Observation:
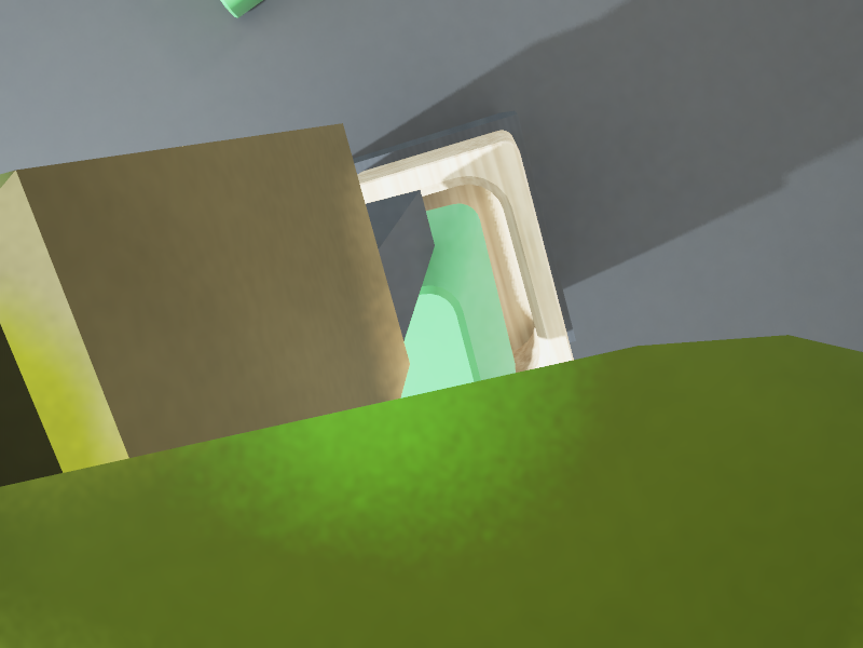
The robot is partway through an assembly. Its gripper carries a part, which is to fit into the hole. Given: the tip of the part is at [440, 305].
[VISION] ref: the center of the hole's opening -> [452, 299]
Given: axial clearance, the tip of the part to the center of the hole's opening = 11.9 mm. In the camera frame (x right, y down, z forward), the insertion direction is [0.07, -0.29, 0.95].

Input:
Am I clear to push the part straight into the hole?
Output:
Not yet. Roll the part 2° counterclockwise, as seen from its rear end. Then push it straight in.
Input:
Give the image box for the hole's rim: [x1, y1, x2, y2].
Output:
[352, 176, 548, 411]
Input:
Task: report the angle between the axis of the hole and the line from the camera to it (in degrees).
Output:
15°
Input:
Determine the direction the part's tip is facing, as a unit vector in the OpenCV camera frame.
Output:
[0.10, -0.32, 0.94]
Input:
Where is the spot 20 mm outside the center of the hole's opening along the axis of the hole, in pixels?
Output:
[447, 325]
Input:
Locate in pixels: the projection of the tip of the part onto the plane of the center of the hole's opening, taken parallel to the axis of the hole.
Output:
[443, 291]
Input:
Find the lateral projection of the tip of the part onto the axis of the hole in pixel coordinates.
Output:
[450, 314]
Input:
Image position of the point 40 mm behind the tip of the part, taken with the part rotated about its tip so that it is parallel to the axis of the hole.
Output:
[424, 372]
